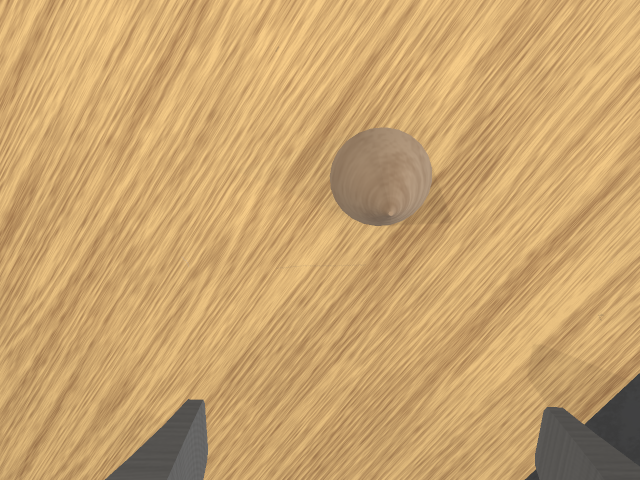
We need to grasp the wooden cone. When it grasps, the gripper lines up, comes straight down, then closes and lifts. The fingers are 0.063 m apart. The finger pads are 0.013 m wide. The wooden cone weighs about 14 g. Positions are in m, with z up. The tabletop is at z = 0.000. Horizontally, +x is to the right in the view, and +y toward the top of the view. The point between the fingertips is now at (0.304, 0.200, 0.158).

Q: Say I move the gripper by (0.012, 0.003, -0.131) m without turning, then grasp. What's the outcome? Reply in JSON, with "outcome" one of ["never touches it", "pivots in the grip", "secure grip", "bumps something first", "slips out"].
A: {"outcome": "secure grip"}

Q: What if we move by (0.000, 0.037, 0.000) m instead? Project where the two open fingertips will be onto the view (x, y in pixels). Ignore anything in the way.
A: (190, 244) and (571, 252)
